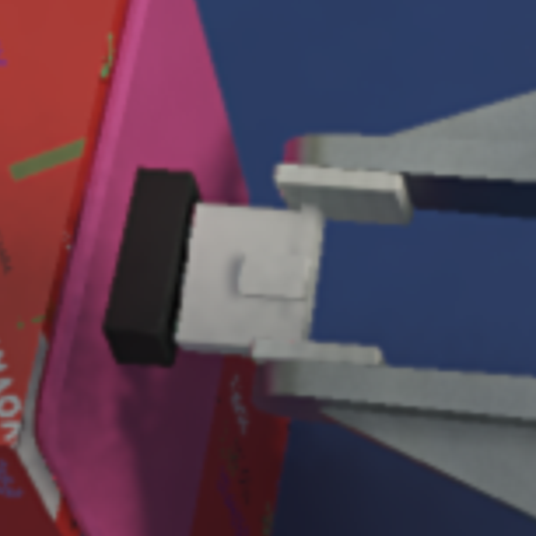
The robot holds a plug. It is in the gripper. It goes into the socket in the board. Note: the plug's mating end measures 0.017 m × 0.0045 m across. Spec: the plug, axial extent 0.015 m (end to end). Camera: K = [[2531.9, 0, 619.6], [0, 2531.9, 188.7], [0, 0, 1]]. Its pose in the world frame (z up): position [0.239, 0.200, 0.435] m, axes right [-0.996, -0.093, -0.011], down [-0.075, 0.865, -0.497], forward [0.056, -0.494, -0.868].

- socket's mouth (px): [184, 269]
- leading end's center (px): [188, 276]
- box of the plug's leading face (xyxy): [174, 202, 201, 350]
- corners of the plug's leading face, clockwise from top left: [194, 202], [201, 213], [181, 350], [174, 340]
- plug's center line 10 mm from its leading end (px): [271, 282]
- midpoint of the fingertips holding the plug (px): [271, 275]
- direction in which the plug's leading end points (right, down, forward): [-1.00, -0.08, 0.06]
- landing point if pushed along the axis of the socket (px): [180, 275]
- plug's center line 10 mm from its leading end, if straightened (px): [271, 282]
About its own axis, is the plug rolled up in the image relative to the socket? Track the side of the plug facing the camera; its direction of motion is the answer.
no
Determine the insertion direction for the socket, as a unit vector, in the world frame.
[1.00, 0.00, 0.00]
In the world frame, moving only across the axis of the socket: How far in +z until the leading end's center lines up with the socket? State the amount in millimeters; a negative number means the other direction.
-1.2
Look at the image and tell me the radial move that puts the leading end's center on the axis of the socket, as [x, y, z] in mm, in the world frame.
[0.0, -1.5, -1.2]
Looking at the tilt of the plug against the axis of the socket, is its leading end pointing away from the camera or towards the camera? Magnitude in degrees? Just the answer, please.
0°
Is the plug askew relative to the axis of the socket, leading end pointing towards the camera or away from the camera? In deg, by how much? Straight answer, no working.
0°
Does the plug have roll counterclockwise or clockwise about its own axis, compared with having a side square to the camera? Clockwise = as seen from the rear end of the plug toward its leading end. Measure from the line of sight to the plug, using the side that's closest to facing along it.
clockwise
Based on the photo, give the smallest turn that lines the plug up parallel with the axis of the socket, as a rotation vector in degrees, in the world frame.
[0, 0, 0]
